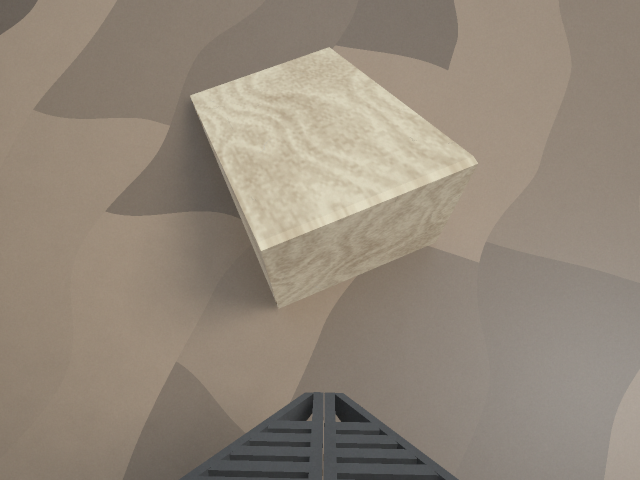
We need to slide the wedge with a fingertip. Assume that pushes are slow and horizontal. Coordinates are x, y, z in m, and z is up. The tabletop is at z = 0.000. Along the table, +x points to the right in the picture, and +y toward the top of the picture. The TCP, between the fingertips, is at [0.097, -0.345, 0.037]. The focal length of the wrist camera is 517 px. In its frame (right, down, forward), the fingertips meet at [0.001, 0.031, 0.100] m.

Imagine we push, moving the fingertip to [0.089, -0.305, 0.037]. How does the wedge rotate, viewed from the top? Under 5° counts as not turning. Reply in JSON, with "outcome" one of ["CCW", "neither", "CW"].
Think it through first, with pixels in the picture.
The push goes from [324, 401] to [290, 216].
In the picture, it goes mostly up.
The center of mass is at [320, 171]. Projected to the push's height, it's at [320, 127].
The push's line passes left of the center of mass.
Pushing up, left of the center of mass, turns it clockwise.
Answer: {"outcome": "CW"}

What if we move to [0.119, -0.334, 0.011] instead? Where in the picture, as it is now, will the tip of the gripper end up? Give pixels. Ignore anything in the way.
[415, 362]

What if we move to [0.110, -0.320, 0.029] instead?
[385, 288]
